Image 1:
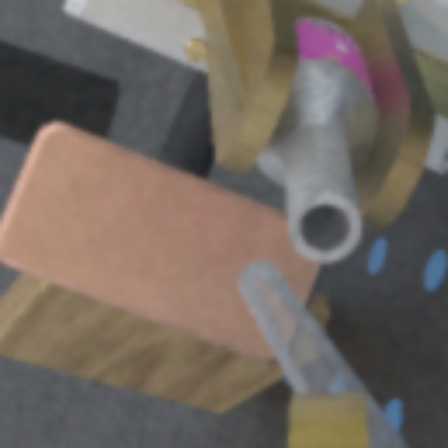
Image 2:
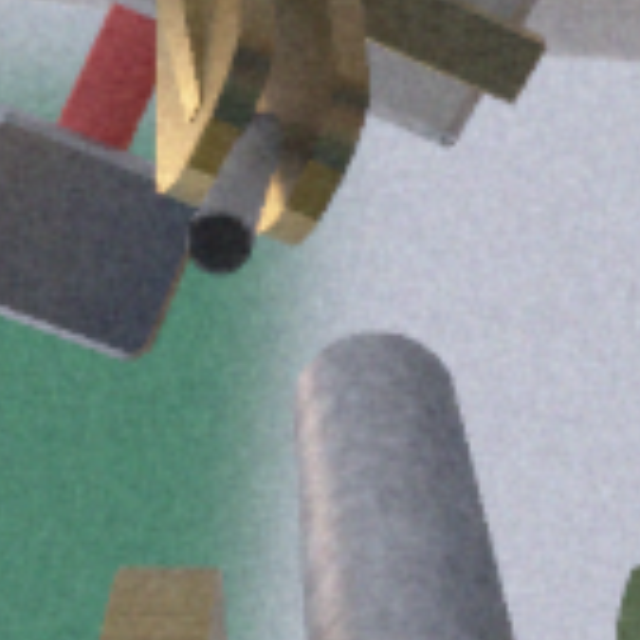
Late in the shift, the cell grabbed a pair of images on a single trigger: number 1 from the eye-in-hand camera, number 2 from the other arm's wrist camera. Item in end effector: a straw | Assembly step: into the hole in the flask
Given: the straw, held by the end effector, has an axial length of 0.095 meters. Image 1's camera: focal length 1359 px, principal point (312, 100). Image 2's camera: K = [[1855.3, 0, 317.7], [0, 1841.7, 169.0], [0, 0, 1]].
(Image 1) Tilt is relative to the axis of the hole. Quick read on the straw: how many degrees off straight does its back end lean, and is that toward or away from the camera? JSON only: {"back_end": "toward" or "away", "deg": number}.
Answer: {"back_end": "toward", "deg": 11}
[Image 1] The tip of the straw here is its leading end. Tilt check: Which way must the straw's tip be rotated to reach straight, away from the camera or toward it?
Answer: The tip must be rotated 11° toward the camera.
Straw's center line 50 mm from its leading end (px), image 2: (249, 168)
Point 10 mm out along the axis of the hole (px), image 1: (328, 256)
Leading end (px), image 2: (219, 242)
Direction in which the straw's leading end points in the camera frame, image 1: [-0.18, -0.08, 0.98]
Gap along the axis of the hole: 27 mm
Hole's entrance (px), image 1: (325, 227)
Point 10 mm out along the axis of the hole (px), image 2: (364, 336)
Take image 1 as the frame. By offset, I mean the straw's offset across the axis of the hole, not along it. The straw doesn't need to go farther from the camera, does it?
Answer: Yes, it does.
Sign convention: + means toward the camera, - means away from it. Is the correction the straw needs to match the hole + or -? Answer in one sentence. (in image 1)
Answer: The correction is -.
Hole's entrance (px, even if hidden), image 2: (374, 405)
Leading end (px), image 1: (259, 282)
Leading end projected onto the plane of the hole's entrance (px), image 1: (259, 199)
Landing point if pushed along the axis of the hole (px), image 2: (214, 410)
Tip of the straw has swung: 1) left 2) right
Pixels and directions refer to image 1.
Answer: 1
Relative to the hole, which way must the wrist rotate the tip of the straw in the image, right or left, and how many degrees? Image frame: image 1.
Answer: Right, 9 degrees
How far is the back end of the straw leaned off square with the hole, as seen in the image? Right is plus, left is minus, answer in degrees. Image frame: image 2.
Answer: 2°
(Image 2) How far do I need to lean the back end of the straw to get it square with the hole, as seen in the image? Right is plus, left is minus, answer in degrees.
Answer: -2°
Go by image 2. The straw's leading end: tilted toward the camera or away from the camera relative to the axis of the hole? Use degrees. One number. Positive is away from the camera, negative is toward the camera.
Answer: -14
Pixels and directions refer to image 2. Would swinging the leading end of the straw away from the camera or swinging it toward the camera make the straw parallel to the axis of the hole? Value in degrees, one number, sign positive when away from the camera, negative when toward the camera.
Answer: +14
